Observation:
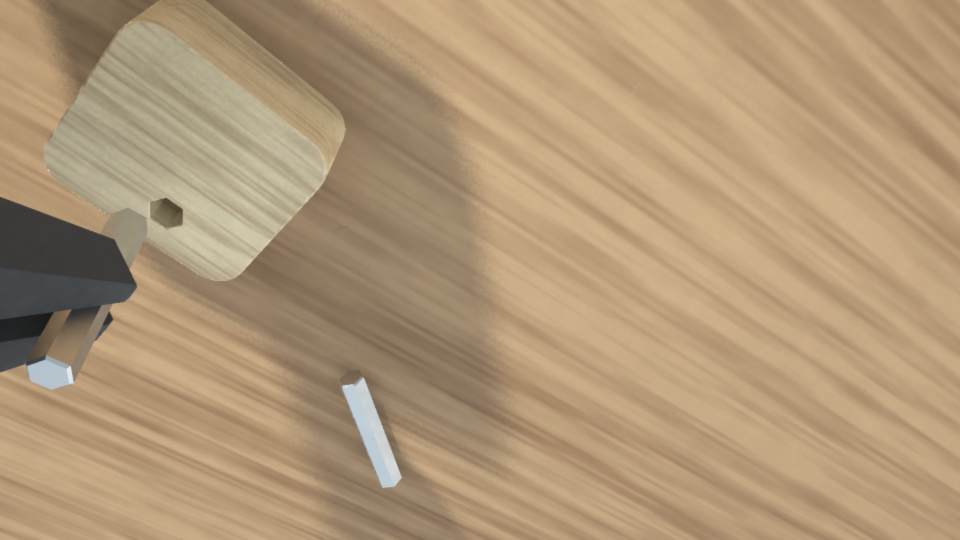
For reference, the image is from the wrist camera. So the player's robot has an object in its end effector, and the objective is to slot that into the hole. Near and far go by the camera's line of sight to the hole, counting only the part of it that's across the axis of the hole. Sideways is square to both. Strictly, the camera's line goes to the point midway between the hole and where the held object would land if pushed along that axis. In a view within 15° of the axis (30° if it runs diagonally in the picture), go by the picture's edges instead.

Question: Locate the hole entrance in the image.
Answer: (165, 213)

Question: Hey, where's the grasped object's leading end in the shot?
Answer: (130, 222)

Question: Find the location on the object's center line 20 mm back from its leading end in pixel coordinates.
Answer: (93, 291)

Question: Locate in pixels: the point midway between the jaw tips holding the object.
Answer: (113, 290)

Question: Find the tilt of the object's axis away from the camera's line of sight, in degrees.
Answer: 38.0

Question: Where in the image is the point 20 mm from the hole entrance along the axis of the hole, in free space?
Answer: (122, 272)

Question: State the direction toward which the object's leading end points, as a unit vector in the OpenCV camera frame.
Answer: [-0.08, -0.60, 0.80]

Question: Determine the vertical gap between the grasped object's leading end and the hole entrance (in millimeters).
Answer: 10.7

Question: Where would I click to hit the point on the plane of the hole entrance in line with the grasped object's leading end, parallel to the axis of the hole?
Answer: (153, 193)

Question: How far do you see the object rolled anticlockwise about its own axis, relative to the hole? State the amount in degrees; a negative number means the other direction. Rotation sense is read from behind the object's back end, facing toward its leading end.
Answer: +2.1

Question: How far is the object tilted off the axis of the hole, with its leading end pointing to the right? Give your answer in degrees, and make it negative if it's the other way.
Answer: -6.3

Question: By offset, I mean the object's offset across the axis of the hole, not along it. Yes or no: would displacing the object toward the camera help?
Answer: No

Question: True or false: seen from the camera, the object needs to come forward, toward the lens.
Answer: False
